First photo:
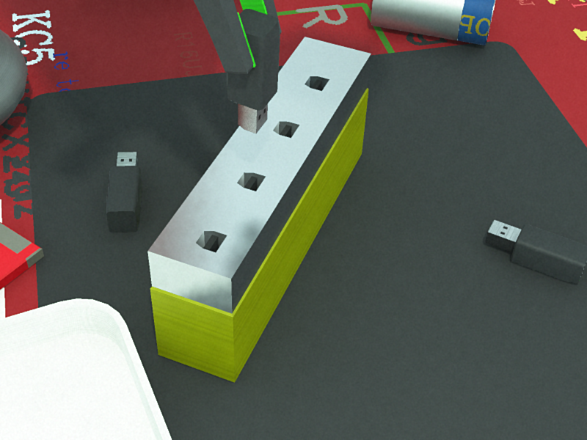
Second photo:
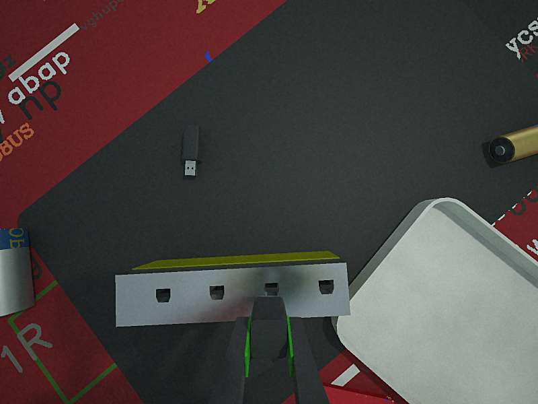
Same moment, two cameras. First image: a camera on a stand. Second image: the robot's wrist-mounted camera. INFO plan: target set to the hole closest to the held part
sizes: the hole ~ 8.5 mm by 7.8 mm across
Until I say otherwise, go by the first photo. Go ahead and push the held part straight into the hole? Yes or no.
No. Swing the held part's tail end 2.6 degrees away from the viewer, pivoting on its leading end. Roll it 3.3 degrees anticlockwise, as seen from its tail end. Then push it straight in.
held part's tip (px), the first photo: (251, 123)
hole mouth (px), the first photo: (250, 180)
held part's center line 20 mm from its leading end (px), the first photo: (252, 75)
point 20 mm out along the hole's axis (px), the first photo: (250, 135)
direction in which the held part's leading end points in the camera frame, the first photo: [-0.05, 0.68, 0.73]
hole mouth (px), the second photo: (271, 290)
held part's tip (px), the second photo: (268, 303)
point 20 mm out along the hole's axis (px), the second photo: (270, 300)
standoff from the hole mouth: 25 mm
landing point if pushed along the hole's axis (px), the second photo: (270, 289)
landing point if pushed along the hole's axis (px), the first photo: (251, 179)
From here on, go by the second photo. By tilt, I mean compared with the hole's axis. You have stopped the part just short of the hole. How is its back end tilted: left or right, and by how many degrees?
Right, 1.8°
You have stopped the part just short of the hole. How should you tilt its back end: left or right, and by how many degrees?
Left, 1.8°
